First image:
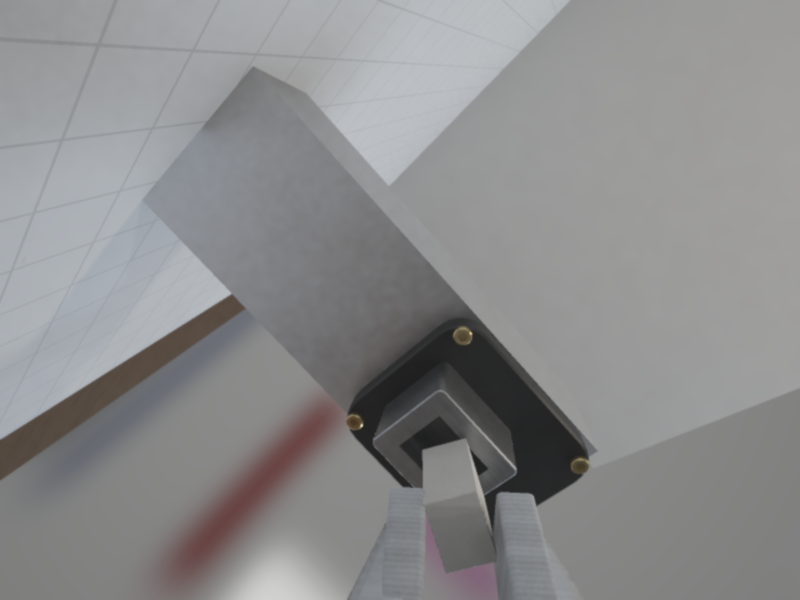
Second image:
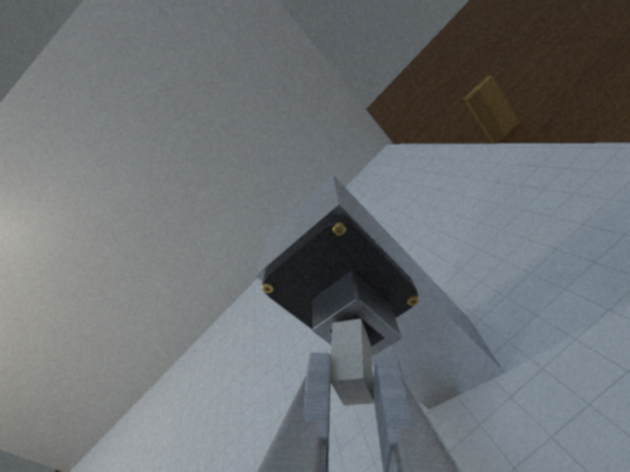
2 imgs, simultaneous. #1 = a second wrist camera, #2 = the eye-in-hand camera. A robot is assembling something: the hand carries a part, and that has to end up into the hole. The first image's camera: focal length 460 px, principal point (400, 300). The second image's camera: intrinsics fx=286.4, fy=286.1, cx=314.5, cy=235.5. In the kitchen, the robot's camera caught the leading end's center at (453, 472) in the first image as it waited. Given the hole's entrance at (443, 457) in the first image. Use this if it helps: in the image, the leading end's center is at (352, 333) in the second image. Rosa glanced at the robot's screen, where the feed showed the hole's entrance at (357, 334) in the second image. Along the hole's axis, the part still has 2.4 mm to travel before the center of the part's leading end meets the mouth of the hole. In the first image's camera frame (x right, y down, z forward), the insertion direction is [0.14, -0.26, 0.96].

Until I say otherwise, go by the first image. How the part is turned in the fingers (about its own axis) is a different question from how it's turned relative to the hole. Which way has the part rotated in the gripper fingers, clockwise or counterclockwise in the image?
Counterclockwise
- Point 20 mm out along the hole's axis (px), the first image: (439, 503)
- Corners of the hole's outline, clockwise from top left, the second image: (329, 331), (355, 313), (385, 338), (359, 354)
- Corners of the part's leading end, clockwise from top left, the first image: (422, 449), (465, 437), (483, 495), (441, 506)

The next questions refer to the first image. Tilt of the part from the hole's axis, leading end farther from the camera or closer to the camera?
Farther

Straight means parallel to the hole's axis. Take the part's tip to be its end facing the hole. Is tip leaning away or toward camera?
away

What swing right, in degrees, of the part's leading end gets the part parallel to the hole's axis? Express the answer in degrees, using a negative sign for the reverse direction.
5.4

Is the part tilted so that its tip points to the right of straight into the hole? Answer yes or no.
no
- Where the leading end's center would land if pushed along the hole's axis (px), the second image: (351, 329)
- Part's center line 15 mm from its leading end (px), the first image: (457, 503)

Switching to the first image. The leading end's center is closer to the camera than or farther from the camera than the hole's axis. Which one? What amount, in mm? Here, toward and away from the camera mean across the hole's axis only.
3.2 mm farther
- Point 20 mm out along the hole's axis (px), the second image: (364, 373)
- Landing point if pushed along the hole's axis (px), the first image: (453, 467)
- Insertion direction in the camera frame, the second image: [0.00, -0.48, 0.88]

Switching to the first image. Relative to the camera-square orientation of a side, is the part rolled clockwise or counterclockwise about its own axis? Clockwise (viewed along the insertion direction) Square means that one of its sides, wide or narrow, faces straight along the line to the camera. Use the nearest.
Counterclockwise

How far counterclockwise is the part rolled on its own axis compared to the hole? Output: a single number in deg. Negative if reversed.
-24.8

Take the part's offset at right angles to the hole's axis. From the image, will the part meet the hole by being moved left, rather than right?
Yes

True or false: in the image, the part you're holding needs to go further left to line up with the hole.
True
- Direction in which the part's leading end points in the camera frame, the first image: [0.04, -0.16, 0.99]

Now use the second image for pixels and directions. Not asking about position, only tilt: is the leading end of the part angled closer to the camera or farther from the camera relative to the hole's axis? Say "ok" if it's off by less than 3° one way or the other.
Closer

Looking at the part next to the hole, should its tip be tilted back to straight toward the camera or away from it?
Its tip should be tilted back away from the camera.
